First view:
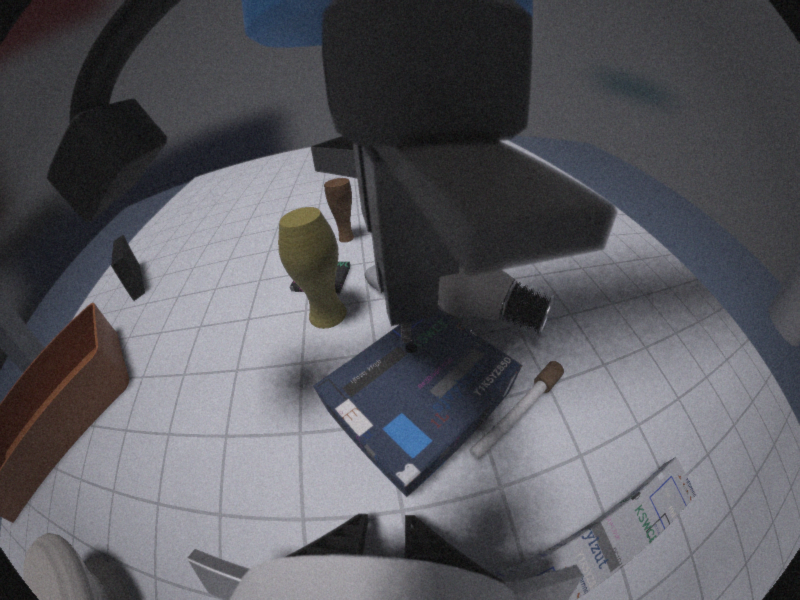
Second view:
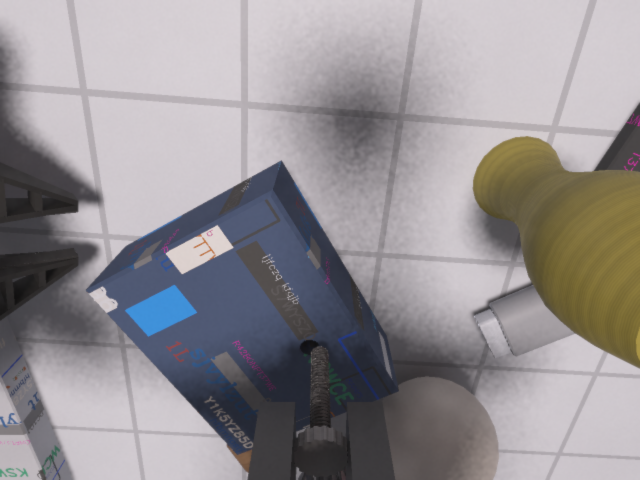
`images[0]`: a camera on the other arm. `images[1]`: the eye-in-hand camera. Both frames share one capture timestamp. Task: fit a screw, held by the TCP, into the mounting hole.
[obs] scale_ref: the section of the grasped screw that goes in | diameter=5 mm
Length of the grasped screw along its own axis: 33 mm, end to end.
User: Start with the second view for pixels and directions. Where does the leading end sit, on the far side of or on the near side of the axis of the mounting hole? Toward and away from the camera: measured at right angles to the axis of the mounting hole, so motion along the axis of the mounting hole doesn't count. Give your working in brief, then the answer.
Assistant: The second view: leading end at (319, 352), mounting hole at (309, 348)
The first view: leading end at (406, 339), mounting hole at (411, 347)
Let g be the gap along the axis, d the offset away from the second view's camera, and s the offset to the right in the second view
s ≈ 2.9 mm
In the second view it looks 1.2 mm out along the axis: 0.64 g + 0.77 d - 0.01 s = 1.2
In the first view it looks -2.0 mm across the axis (right is positive): 0.98 d - 0.22 s = -2.0
Solving: g = 3.6 mm, d = -1.4 mm
Answer: Near side
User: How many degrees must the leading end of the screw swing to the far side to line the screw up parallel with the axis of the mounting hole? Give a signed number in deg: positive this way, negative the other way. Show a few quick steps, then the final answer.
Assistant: Leading end at (319, 352)
30 mm back along its center line: (320, 445)
If it were straight, that would be at (319, 444)
The difference has a component of 0.7 px to the far side
At about 3.19 px/mm, that's 0.7 / 3.19 = 0.2 mm
Its tail end leans asin(0.2 / 30) = 0° that way
Answer: 0
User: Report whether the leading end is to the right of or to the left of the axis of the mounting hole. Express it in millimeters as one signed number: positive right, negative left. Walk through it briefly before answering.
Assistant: Leading end at (319, 352), mounting hole at (309, 348)
Gap along the axis ≈ 3.6 mm
Pushed straight in, it lands at (319, 344)
Its miss has a component of 10.0 px right
Scale that way ≈ 3.46 px/mm
Offset = 10.0 / 3.46 = 2.9 mm
Answer: 2.9
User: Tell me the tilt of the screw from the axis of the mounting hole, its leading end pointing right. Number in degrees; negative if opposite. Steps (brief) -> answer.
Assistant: Leading end at (319, 352)
30 mm back along its center line: (320, 445)
If it were straight, that would be at (319, 444)
The difference has a component of 1.1 px right
At about 4.58 px/mm, that's 1.1 / 4.58 = 0.2 mm
Its tail end leans asin(0.2 / 30) = 0° that way
Answer: 0
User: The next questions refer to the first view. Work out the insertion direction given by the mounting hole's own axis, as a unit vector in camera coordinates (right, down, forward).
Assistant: [0.05, 0.73, 0.68]
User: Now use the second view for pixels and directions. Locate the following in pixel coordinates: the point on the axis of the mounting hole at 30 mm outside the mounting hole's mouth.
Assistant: (306, 435)
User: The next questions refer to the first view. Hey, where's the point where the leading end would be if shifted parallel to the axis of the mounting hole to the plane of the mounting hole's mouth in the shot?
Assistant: (406, 343)
